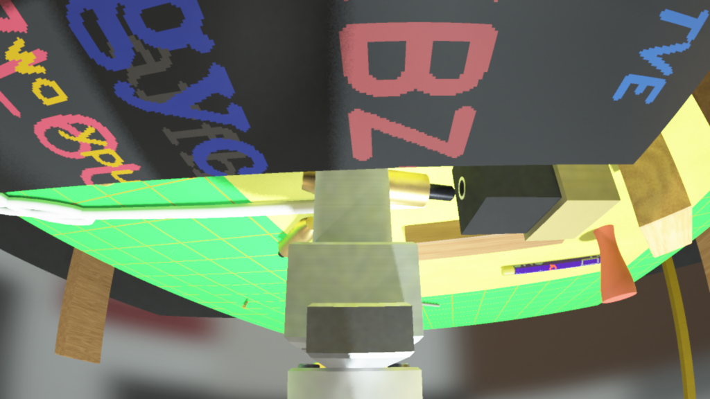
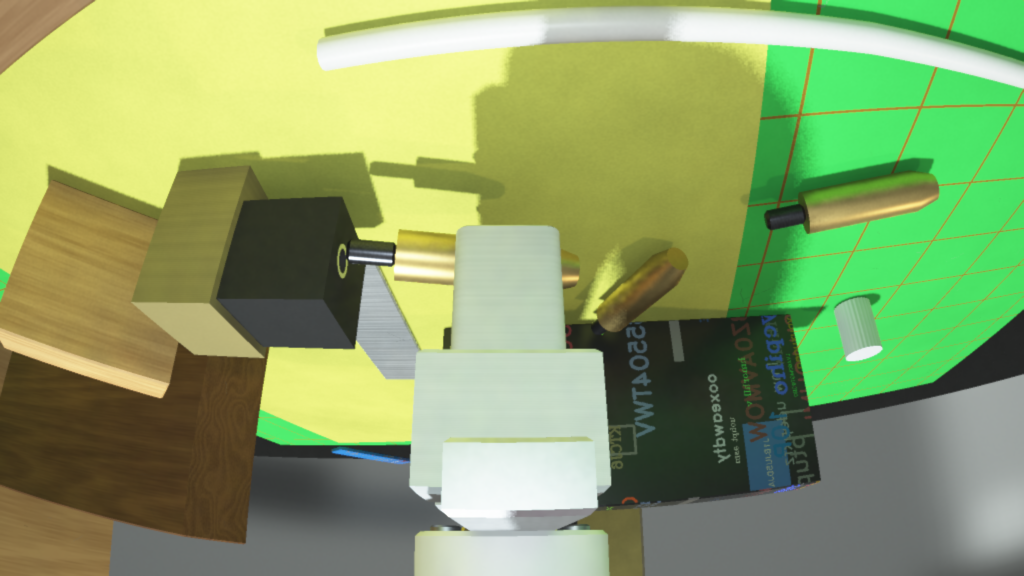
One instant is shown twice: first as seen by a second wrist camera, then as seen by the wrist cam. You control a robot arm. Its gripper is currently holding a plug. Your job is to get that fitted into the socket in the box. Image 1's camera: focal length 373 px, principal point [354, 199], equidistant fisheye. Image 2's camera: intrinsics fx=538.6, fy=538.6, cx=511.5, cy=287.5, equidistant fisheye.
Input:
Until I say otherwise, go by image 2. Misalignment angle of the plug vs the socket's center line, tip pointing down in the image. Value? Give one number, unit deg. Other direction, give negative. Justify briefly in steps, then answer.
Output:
Tip at [347, 250]
50 mm back along its center line: [567, 270]
If it were straight, that would be at [576, 250]
The difference has a component of 20.7 px down in the image
At about 4.49 px/mm, that's 20.7 / 4.49 = 4.6 mm
Its rear end leans asin(4.6 / 50) = 5° that way, so its tip points up in the image
Final answer: -5

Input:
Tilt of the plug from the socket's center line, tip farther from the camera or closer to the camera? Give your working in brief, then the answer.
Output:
If it were straight, the plug would be seen about 74° from end-on
It's seen about 83° from end-on
Its rear end leans 83 - 74 = 9° farther from the camera, so its tip points closer to the camera
Final answer: closer

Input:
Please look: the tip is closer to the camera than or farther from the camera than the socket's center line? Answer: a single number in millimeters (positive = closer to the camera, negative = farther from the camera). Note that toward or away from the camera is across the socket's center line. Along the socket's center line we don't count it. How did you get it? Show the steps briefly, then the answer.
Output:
Image 2: tip at [347, 250], socket at [342, 261]
Image 1: tip at [452, 193], socket at [461, 188]
Let g be the gap along the axis, d the offset away from image 2's camera, and s the offset downward in image 2
s ≈ -2.3 mm
In image 2 it looks 1.1 mm out along the axis: 0.96 g + 0.29 d = 1.1
In image 1 it looks 2.0 mm across the axis (down is positive): -0.88 d + 0.48 s = 2.0
Solving: g = 2.2 mm, d = -3.5 mm
Final answer: 3.5
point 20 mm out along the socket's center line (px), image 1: [404, 187]
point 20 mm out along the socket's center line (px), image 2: [428, 260]
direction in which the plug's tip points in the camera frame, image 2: [-0.98, -0.08, -0.19]
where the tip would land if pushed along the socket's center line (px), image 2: [337, 250]
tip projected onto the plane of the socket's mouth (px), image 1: [458, 193]
